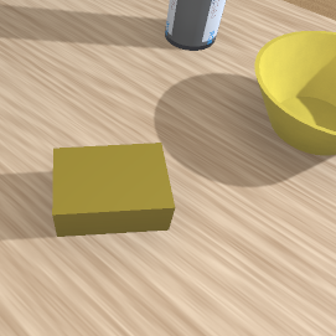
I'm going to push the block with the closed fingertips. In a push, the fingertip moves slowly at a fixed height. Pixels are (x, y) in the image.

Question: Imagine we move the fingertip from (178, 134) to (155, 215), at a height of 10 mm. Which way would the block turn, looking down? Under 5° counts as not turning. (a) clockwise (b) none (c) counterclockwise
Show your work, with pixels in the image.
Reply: In the image, it goes mostly down.
The center of mass is at (110, 188).
The push's line passes right of the center of mass.
Pushing down, right of the center of mass, turns it clockwise.
Answer: a
